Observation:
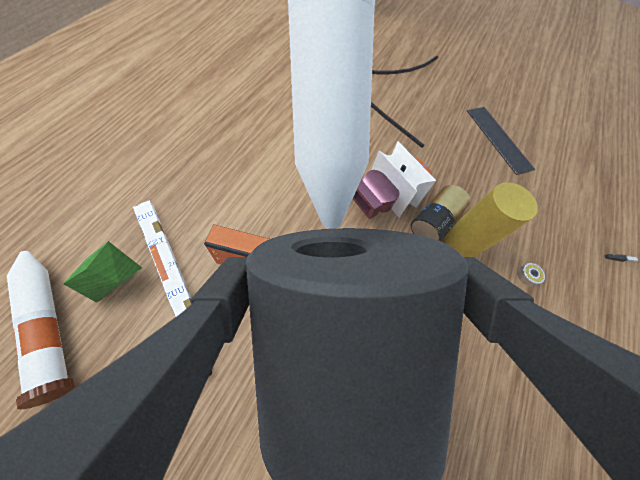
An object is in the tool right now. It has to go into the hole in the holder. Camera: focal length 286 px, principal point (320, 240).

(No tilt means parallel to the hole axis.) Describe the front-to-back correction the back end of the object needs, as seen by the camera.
Leaning away from the camera
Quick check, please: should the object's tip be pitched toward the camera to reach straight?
Yes
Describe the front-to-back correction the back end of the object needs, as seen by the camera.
Leaning away from the camera
